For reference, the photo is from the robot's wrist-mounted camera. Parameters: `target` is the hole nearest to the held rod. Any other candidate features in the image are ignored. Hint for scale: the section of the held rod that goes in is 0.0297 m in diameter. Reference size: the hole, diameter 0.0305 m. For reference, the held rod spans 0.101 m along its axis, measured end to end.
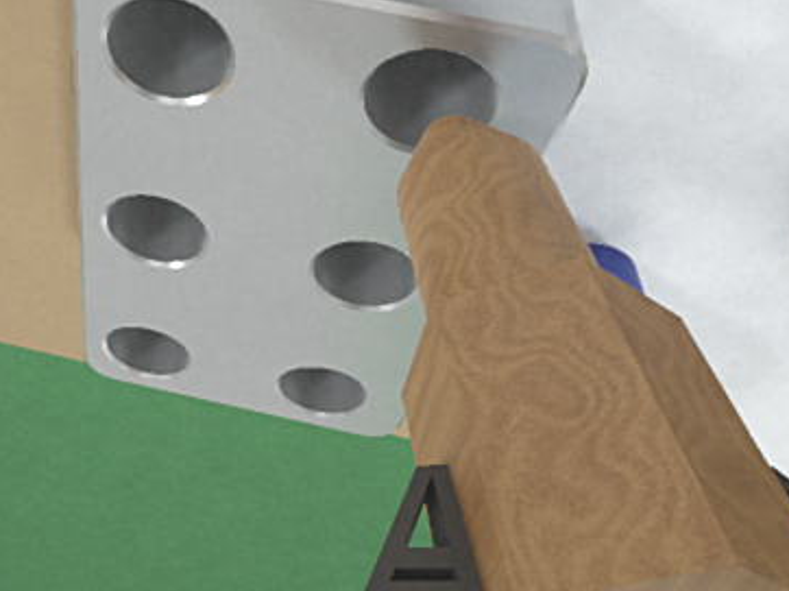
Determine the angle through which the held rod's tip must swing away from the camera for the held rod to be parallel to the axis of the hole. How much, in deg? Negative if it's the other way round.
-6

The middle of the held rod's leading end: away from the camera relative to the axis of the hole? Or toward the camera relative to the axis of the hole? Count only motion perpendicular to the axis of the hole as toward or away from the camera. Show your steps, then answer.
Tip at [450, 137], hole at [429, 104]
Gap along the axis ≈ 12.7 mm
Pushed straight in, it lands at [449, 99]
Its miss has a component of 4.9 px toward the camera
Scale that way ≈ 3.3 px/mm
Offset = 4.9 / 3.3 = 1.5 mm
=> toward

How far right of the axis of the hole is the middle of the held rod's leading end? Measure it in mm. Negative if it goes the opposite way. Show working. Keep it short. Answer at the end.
Tip at [450, 137], hole at [429, 104]
Gap along the axis ≈ 12.7 mm
Pushed straight in, it lands at [449, 99]
Its miss has a component of 20.1 px right
Scale that way ≈ 4.5 px/mm
Offset = 20.1 / 4.5 = 4.5 mm
=> 4.5

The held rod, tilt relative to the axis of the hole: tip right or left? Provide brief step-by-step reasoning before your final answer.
Tip at [450, 137]
50 mm back along its center line: [519, 316]
If it were straight, that would be at [456, 335]
The difference has a component of 62.9 px right
At about 6.21 px/mm, that's 62.9 / 6.21 = 10.1 mm
Its rear end leans asin(10.1 / 50) = 12° that way, so its tip points left
=> left

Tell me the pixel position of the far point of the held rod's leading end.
[451, 159]

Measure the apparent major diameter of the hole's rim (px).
135 px

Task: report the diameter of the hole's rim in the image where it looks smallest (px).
99 px

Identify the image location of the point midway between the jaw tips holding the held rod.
[588, 478]
